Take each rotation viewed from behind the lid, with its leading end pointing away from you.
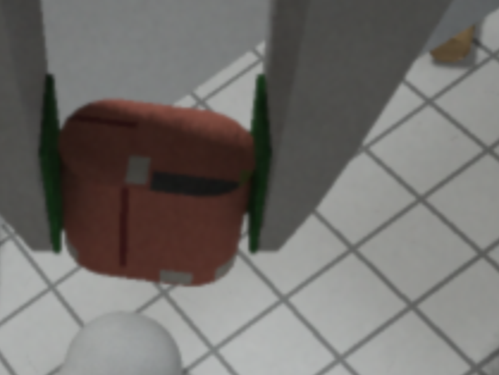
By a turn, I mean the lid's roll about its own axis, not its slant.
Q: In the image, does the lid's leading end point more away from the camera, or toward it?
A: away
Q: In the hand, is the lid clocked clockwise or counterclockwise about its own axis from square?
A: clockwise
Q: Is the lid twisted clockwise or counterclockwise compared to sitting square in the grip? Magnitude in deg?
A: clockwise, 7.0°
